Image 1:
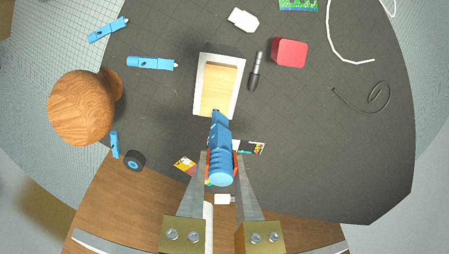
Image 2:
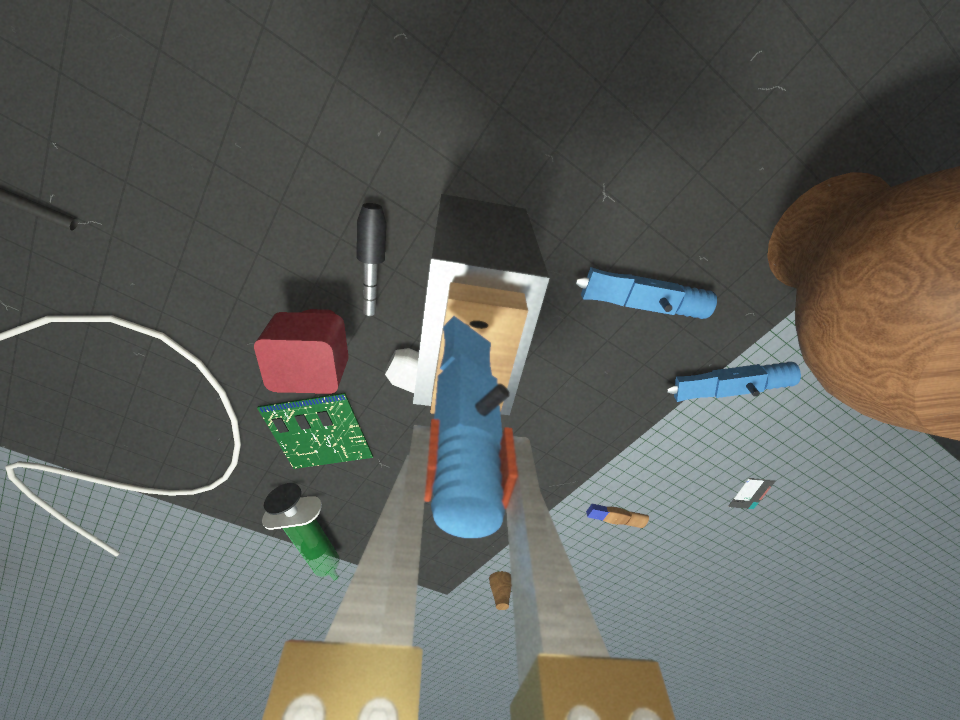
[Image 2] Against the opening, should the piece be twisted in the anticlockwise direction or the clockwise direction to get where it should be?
anticlockwise

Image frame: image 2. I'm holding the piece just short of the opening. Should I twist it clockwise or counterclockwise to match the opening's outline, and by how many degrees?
Counterclockwise, 31 degrees.

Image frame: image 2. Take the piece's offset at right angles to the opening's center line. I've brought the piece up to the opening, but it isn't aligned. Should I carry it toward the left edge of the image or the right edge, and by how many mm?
The right edge, 3.6 mm

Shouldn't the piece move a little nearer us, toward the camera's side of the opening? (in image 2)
No

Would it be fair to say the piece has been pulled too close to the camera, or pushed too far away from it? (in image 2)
pulled

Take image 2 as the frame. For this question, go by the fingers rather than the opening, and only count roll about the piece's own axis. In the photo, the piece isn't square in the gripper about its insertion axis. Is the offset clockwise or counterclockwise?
Clockwise
